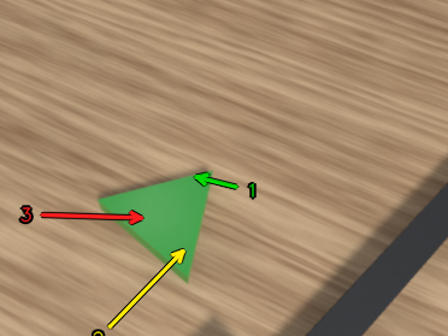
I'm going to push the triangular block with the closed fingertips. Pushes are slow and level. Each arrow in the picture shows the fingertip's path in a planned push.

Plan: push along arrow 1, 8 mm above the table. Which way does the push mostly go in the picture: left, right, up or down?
left

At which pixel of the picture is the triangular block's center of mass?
[166, 218]

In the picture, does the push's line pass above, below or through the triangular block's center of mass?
Above it

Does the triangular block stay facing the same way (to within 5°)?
No
